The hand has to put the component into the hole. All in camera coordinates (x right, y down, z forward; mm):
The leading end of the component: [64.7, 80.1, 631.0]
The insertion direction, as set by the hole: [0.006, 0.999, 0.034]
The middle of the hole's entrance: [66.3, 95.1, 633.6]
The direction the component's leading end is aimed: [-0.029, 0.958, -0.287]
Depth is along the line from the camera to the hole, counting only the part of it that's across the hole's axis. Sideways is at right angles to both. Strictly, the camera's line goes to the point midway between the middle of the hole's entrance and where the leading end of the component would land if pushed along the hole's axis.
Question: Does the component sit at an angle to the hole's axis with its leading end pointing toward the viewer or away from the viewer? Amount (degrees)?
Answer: toward, 19 degrees

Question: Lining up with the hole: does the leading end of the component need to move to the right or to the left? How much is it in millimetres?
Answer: right, 1 mm

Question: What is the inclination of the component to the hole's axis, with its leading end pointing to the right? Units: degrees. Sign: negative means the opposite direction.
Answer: 0
